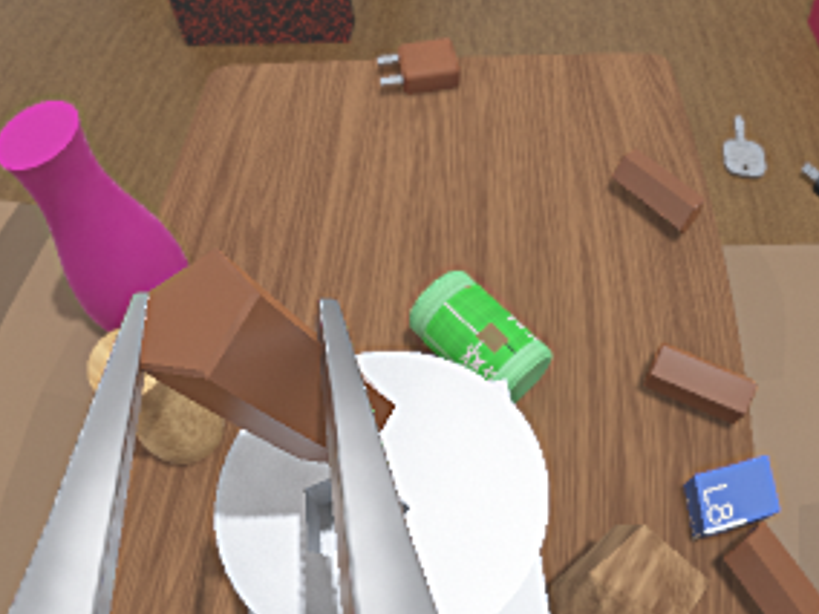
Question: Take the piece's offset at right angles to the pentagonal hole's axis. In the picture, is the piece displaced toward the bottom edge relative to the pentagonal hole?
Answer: No
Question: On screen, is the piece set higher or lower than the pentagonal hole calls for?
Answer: higher
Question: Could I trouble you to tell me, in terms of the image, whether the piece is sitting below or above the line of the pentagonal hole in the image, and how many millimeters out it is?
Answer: Above, 13.2 mm
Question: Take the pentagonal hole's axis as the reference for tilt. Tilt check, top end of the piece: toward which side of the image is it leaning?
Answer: Left
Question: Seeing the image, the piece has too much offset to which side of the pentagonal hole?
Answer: The right
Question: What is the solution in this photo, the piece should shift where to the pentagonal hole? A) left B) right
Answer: A
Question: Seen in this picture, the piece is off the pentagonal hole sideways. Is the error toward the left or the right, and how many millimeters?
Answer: Toward the right, 2.9 mm
